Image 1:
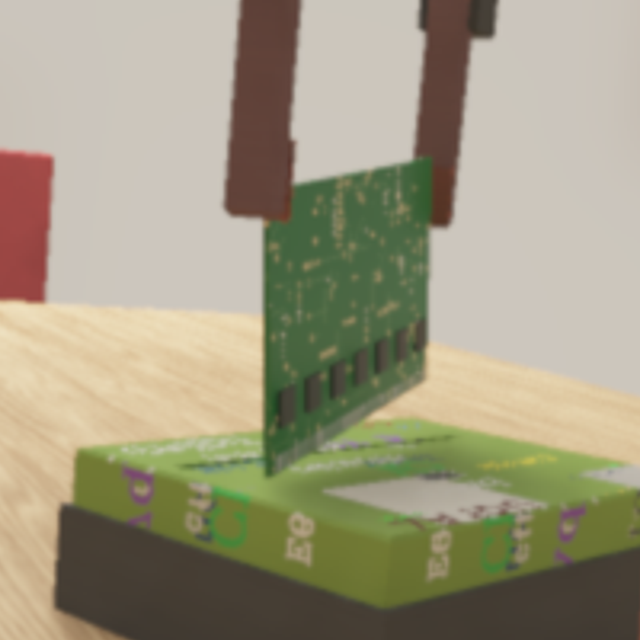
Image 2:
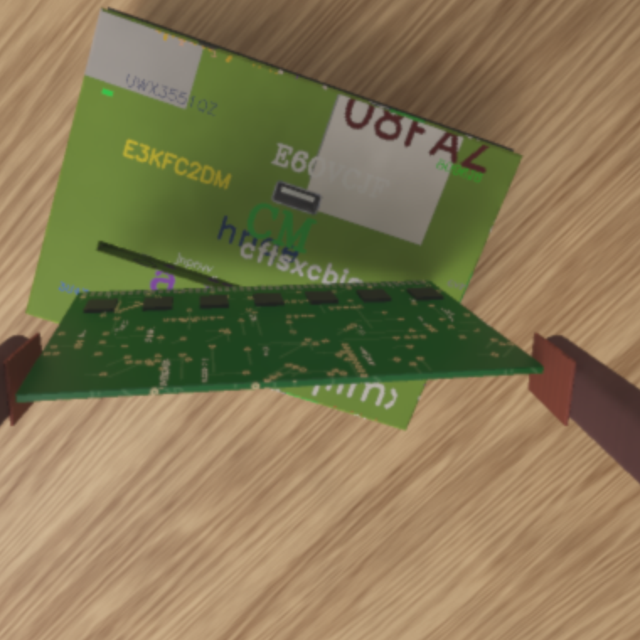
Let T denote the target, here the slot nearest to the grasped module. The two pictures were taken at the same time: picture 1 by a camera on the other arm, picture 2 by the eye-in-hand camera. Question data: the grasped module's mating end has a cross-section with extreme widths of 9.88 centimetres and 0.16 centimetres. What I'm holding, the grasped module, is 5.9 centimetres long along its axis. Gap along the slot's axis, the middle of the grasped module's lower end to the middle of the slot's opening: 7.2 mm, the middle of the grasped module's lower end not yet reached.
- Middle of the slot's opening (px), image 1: (332, 450)
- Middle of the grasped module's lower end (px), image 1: (355, 423)
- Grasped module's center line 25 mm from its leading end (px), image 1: (357, 319)
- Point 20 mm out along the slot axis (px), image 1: (340, 367)
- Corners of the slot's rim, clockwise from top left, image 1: (179, 465), (448, 435), (458, 437), (188, 468)
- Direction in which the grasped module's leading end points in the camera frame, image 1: [0.01, 0.97, 0.25]
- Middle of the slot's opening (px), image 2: (262, 298)
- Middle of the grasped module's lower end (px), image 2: (260, 288)
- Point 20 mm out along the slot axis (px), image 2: (261, 319)
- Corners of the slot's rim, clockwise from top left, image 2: (103, 241), (418, 342), (414, 351), (101, 251)
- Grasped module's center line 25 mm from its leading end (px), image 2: (271, 319)
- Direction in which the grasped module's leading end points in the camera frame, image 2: [-0.12, -0.27, 0.96]
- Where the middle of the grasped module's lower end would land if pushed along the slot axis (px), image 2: (260, 281)
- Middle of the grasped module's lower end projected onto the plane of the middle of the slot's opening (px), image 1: (353, 453)
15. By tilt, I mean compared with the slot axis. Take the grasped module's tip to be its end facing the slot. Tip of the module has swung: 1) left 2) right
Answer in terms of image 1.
2
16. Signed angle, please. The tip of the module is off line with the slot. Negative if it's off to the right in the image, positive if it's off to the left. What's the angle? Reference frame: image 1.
-5°
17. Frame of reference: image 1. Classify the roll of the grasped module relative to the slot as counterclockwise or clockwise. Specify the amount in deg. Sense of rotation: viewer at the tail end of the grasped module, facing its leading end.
18 degrees counterclockwise
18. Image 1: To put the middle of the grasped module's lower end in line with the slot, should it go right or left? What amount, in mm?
4.8 mm left
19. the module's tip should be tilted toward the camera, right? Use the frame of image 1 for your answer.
yes
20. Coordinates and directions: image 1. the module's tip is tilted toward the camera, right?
no
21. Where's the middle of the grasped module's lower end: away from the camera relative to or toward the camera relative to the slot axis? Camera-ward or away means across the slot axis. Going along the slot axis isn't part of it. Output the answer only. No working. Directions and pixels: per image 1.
Toward
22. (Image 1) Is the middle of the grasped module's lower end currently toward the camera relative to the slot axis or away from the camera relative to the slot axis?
Toward
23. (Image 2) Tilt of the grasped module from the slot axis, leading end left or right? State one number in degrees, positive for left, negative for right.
+7
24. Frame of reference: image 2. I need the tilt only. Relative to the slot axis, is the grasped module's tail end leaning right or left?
Right
